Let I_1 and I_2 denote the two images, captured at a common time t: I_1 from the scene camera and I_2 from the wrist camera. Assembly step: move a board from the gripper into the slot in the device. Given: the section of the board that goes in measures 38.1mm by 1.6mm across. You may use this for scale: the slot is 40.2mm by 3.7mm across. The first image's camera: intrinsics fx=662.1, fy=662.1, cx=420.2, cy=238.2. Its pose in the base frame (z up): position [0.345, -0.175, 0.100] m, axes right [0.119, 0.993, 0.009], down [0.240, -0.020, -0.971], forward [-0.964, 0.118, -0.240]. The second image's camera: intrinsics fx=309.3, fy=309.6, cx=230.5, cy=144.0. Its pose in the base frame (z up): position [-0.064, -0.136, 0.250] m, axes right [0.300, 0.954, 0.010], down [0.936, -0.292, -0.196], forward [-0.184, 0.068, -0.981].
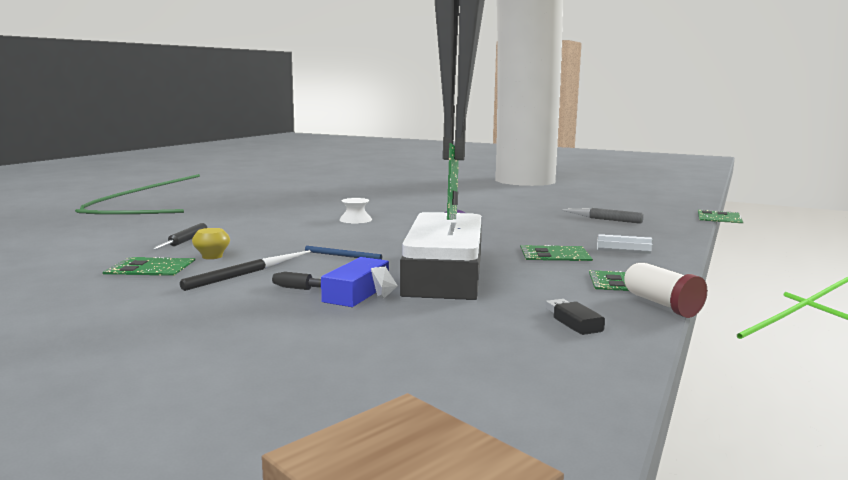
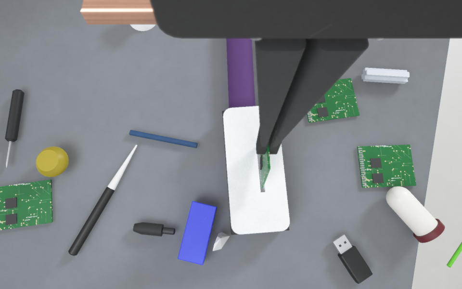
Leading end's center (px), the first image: (451, 219)
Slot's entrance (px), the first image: (451, 228)
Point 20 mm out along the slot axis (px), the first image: (452, 199)
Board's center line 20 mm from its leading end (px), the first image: (452, 190)
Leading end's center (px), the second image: (261, 165)
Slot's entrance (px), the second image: (260, 167)
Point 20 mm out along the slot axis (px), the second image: (263, 164)
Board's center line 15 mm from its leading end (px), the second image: (262, 158)
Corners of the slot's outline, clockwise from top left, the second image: (256, 143), (260, 143), (265, 192), (260, 192)
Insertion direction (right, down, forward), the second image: [-0.01, 0.20, 0.98]
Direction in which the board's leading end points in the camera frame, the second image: [0.00, 0.38, 0.92]
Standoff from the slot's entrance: 6 mm
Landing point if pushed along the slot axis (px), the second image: (260, 165)
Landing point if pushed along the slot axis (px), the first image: (451, 228)
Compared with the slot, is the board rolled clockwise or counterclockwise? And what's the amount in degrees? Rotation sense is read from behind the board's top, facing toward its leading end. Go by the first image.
4° clockwise
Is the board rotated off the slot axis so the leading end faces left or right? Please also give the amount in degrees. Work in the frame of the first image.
1° left
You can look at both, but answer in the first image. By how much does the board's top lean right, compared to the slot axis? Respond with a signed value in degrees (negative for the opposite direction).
1
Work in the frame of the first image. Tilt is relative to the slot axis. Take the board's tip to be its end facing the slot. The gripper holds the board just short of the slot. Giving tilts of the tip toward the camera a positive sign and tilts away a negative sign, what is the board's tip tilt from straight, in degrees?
+11°
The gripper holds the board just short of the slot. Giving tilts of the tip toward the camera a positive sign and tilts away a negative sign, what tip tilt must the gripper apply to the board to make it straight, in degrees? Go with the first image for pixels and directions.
-11°
